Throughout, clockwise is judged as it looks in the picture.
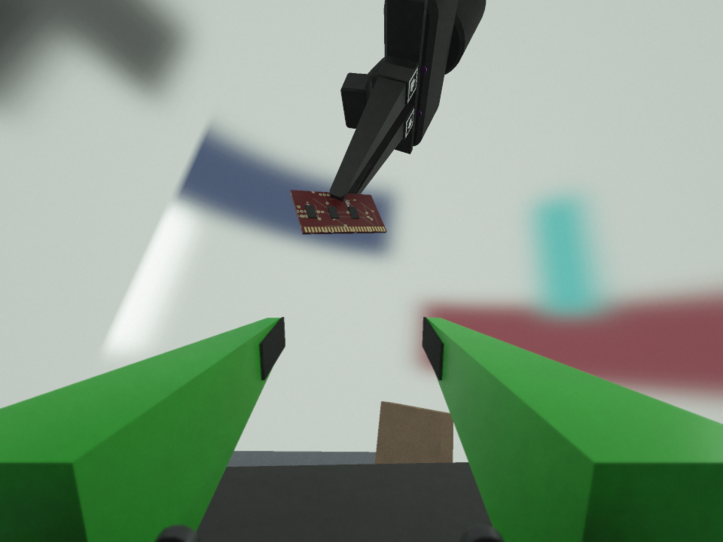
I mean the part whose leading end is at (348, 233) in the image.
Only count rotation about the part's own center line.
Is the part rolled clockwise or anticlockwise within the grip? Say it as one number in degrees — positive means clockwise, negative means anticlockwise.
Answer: 31
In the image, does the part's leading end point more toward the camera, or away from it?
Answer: Toward
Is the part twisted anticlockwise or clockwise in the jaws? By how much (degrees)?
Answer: Clockwise, 31°
